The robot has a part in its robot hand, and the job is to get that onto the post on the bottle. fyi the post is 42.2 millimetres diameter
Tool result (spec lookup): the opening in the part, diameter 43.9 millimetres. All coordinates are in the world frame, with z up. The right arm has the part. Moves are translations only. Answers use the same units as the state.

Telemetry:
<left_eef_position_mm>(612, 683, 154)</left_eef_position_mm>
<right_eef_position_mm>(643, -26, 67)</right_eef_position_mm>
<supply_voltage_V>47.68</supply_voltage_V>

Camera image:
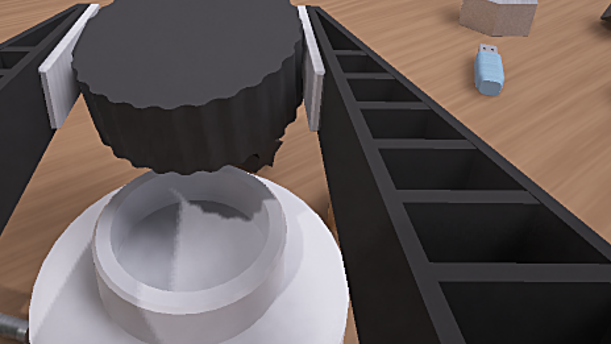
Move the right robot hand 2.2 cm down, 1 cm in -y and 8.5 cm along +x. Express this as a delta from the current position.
(85, -10, -22)
